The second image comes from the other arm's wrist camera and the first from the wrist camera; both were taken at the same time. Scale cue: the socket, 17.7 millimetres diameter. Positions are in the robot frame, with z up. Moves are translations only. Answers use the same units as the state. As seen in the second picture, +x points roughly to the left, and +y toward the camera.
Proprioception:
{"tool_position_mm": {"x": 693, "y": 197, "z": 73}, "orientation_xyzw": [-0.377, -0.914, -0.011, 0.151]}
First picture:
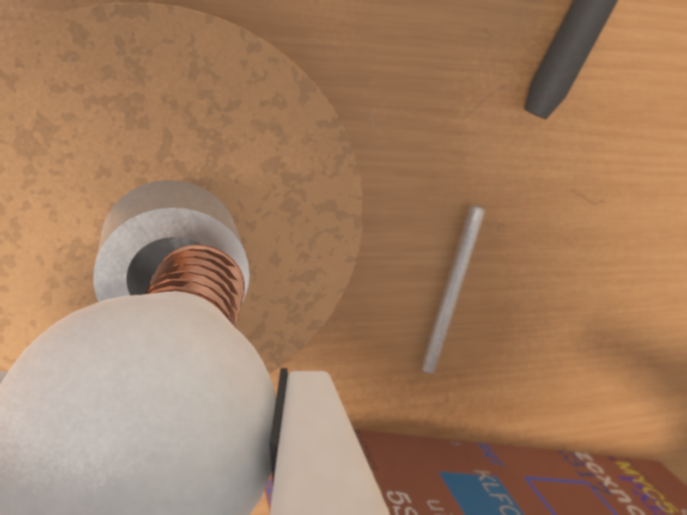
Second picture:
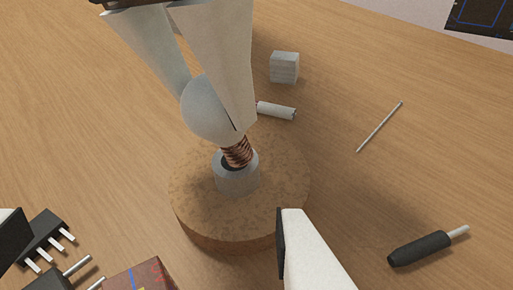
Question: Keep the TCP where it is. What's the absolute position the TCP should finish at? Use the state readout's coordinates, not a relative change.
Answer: {"x": 693, "y": 197, "z": 73}
